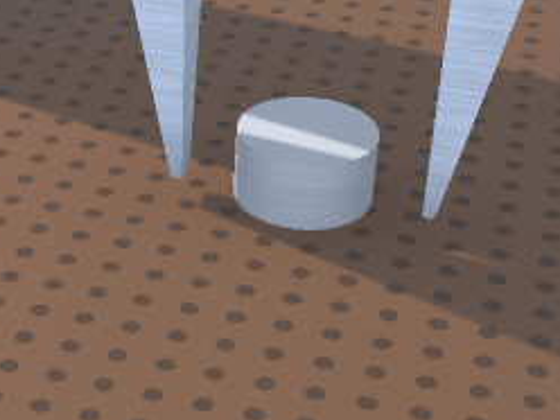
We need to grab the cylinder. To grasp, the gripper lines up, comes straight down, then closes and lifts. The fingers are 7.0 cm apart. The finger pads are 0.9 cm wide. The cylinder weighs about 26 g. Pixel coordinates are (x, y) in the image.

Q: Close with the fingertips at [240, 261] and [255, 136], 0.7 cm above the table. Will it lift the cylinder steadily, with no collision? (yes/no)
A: no
